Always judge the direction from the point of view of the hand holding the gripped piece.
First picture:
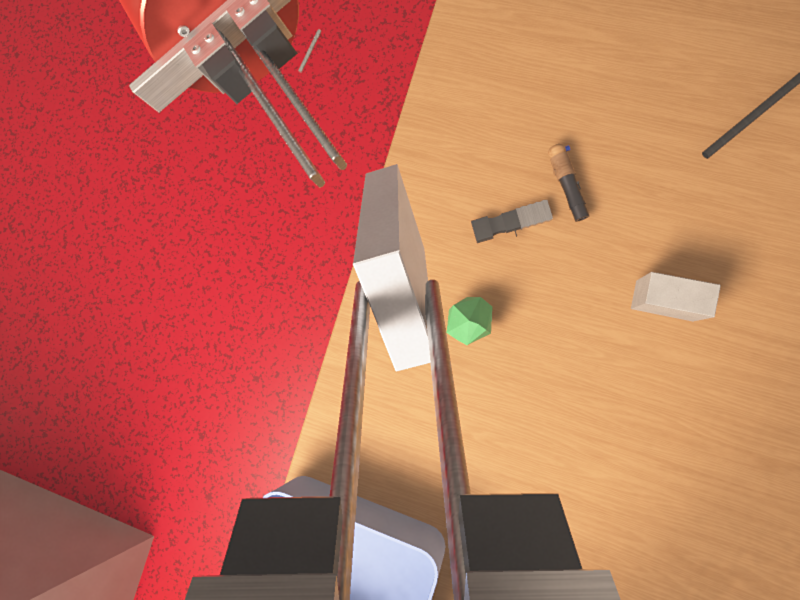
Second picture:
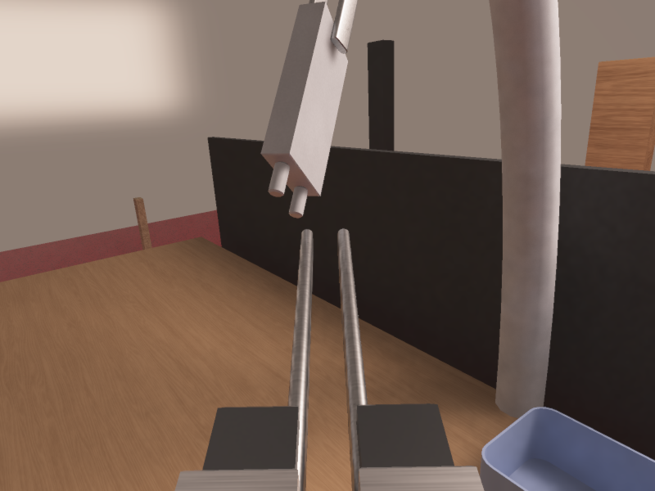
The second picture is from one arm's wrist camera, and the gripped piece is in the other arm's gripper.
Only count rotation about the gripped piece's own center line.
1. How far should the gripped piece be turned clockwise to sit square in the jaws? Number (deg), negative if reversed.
17

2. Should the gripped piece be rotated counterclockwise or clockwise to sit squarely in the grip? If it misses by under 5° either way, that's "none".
clockwise
